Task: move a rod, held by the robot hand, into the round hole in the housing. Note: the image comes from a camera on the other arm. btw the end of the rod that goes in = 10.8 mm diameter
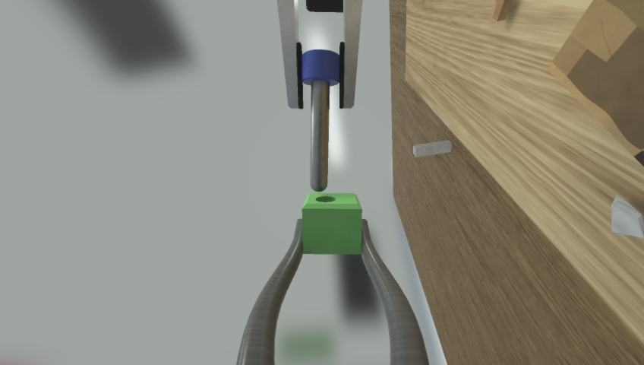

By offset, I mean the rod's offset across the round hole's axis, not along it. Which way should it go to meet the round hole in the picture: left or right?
Right
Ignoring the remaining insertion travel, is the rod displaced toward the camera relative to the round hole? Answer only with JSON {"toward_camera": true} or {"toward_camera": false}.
{"toward_camera": false}
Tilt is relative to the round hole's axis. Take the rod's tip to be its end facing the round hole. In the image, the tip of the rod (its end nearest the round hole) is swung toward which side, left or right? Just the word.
left
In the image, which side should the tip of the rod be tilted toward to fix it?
Right
